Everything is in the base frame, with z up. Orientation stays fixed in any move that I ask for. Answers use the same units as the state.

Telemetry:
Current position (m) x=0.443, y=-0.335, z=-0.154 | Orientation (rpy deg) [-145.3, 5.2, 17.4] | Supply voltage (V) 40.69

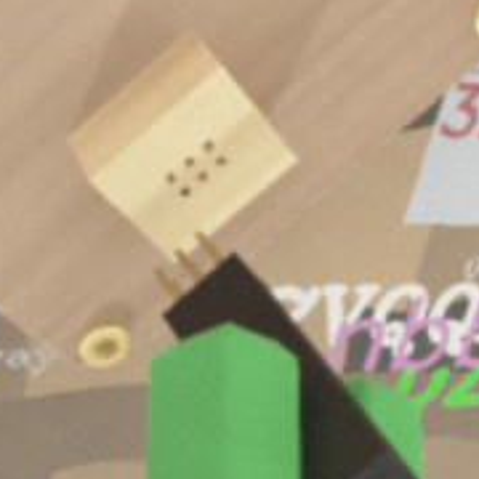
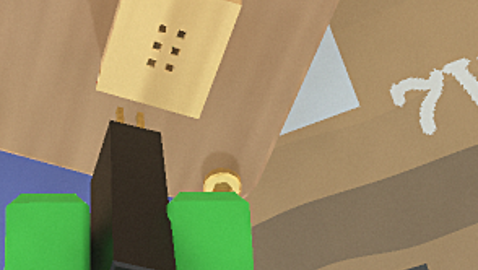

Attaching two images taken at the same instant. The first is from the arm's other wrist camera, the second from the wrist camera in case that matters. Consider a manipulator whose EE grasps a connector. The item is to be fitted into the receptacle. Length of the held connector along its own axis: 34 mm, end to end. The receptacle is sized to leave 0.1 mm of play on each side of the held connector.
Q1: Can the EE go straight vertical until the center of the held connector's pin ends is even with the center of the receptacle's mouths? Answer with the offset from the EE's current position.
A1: x=0.000, y=0.000, z=-0.015
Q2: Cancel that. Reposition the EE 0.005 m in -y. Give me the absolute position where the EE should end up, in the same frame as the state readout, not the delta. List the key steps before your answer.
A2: Now at x=0.443, y=-0.335, z=-0.154
Move by x=0.000, y=-0.005, z=0.000
x: 0.443 + 0.000 = 0.443
y: -0.335 - 0.005 = -0.340
z: -0.154 + 0.000 = -0.154
Answer: x=0.443, y=-0.340, z=-0.154
